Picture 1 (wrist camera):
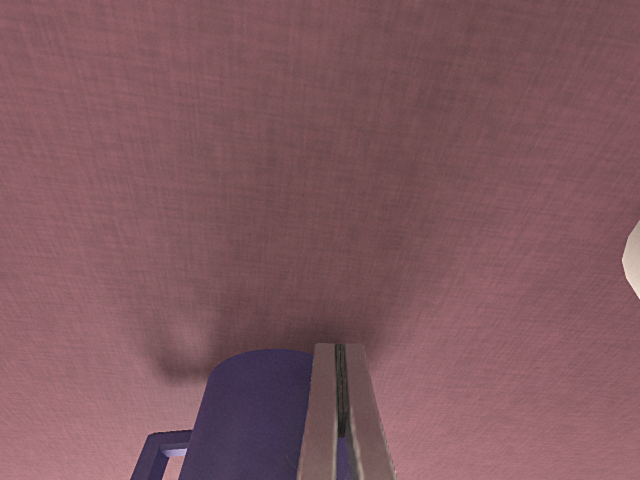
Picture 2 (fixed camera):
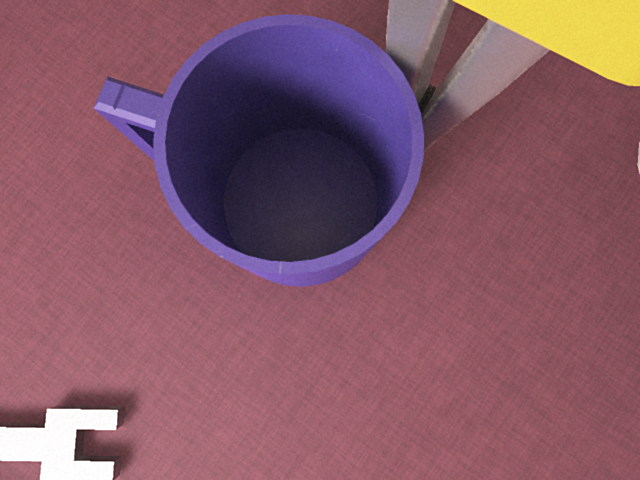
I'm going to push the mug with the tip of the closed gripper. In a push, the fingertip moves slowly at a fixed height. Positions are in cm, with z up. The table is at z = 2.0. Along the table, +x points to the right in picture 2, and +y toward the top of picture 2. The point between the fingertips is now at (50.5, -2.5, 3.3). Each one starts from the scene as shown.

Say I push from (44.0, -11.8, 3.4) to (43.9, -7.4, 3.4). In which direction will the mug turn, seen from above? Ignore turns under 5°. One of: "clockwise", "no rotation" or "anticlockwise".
clockwise

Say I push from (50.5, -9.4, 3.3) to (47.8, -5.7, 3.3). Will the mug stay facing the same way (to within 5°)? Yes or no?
No

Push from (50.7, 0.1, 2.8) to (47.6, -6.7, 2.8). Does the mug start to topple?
No.

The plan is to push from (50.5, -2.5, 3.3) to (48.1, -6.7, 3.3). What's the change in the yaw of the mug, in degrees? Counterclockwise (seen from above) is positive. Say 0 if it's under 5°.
-30

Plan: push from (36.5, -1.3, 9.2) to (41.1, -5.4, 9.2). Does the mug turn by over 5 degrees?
Yes.

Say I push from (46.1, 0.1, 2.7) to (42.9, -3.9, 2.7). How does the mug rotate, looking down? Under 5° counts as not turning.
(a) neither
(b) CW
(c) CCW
c

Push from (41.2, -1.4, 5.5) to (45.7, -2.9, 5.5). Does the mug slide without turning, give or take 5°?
No

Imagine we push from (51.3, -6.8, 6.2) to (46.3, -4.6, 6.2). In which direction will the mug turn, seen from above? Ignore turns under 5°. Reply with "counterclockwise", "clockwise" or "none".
counterclockwise

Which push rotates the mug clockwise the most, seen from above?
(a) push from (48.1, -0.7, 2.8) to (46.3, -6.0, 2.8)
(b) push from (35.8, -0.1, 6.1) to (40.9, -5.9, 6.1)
(a)
